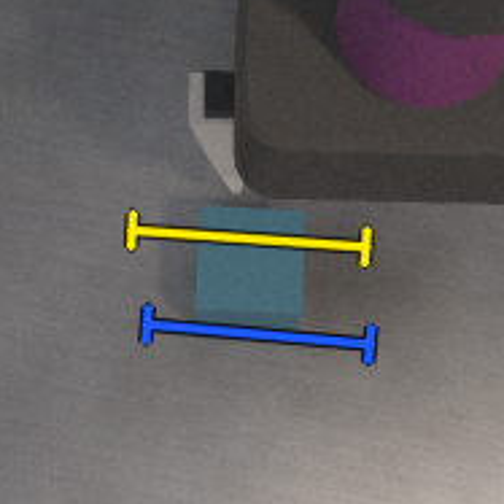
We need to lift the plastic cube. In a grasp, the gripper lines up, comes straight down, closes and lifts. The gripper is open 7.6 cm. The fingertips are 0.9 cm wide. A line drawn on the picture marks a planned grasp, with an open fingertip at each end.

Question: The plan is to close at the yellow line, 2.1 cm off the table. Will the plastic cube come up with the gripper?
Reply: Yes.
